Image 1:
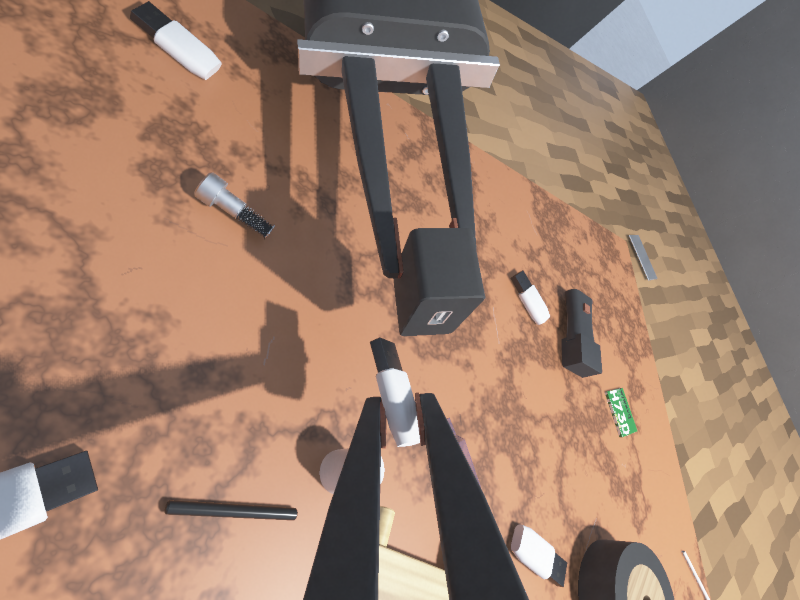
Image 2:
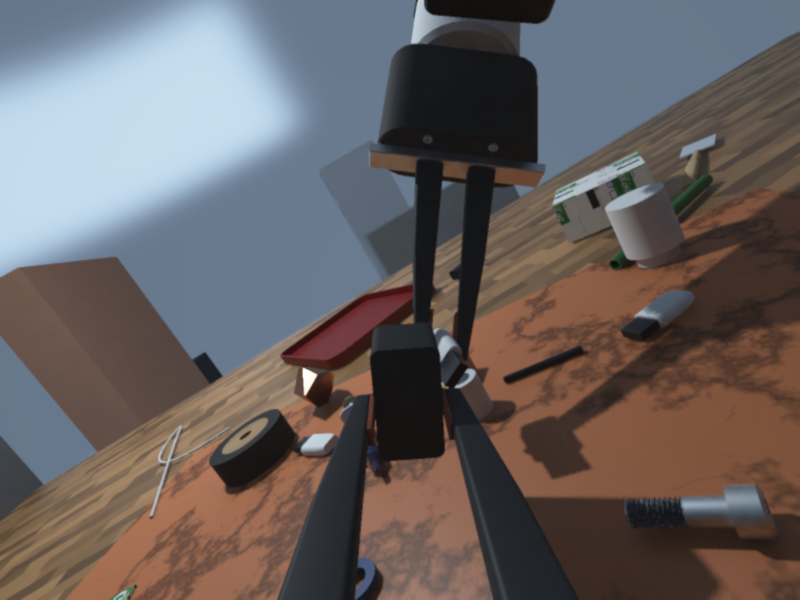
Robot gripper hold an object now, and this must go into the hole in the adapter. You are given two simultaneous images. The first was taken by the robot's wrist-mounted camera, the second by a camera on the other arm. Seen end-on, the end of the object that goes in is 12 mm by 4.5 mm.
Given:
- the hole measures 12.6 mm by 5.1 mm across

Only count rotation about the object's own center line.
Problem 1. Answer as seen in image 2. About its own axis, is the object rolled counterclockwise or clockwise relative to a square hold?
Clockwise

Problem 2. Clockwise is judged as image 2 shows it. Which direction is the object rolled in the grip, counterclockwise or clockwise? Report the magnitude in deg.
25° clockwise
